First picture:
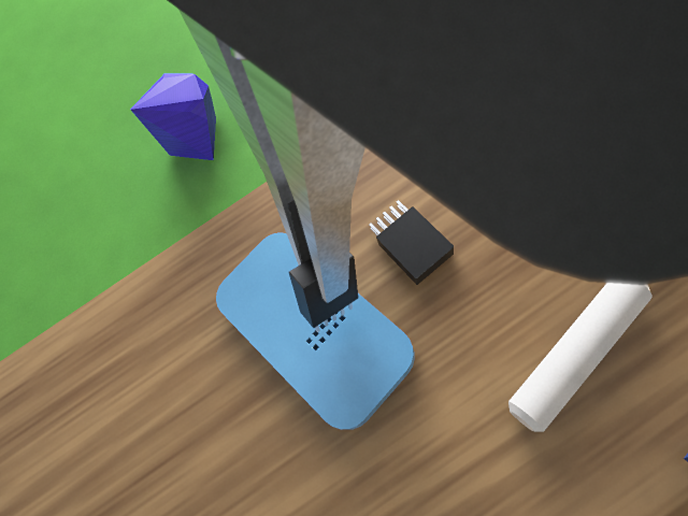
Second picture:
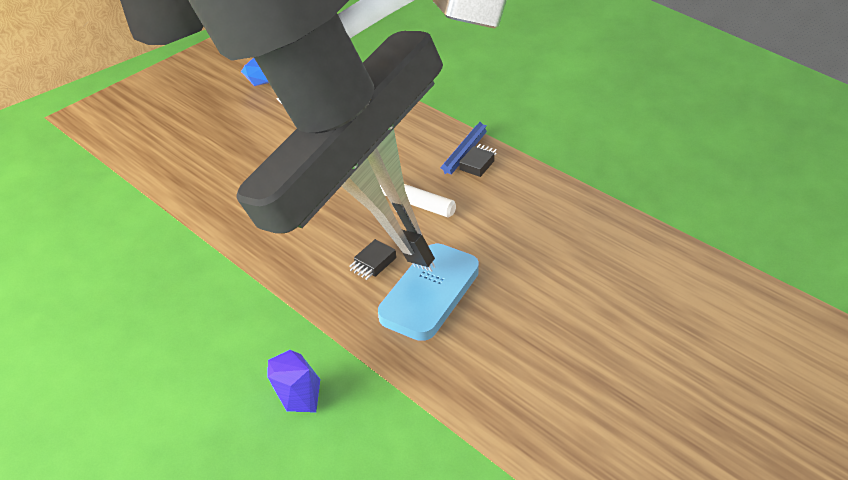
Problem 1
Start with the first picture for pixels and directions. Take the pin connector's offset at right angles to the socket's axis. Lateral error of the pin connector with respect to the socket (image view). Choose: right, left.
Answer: Right
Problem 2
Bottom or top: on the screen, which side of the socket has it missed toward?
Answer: top
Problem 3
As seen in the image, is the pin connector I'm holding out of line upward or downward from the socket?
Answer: upward
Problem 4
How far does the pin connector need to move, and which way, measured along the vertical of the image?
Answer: 3 mm toward the bottom
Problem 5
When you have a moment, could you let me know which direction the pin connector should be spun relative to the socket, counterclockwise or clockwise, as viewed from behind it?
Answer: Counterclockwise
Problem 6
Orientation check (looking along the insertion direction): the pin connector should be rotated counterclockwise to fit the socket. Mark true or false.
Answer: True
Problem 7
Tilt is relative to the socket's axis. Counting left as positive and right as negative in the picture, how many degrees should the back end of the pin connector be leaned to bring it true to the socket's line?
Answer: 6°
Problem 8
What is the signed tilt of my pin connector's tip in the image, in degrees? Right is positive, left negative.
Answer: -6°
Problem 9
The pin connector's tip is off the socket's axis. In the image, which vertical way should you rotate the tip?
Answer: Up
